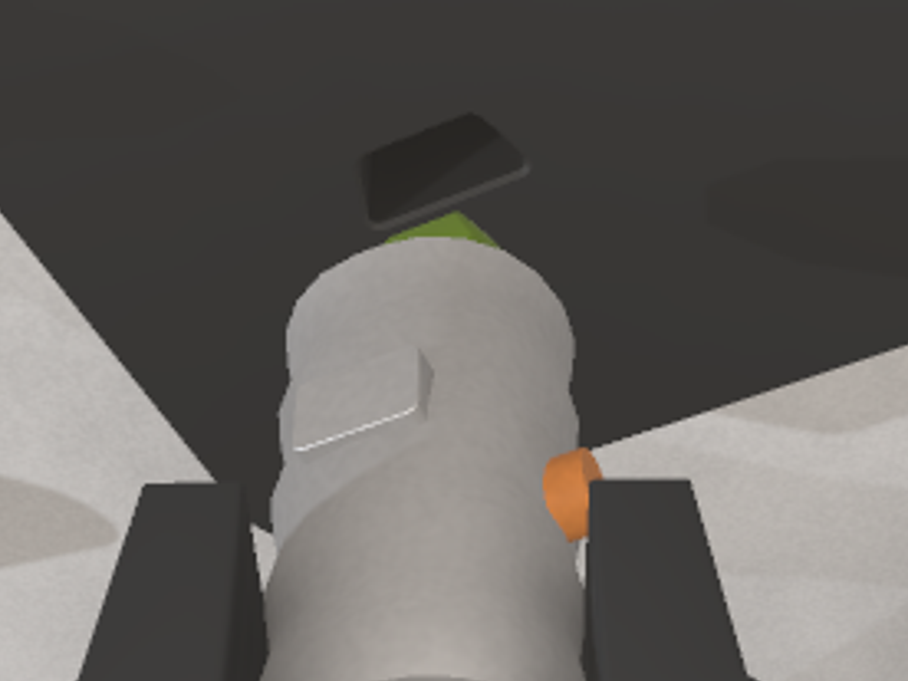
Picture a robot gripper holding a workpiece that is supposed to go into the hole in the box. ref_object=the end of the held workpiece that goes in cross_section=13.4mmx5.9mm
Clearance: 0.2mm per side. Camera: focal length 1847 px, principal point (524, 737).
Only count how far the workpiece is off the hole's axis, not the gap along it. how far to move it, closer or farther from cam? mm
farther, 2.3 mm
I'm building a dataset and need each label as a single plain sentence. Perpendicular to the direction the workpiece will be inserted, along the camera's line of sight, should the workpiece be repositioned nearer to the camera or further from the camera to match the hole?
It should be repositioned further from the camera.
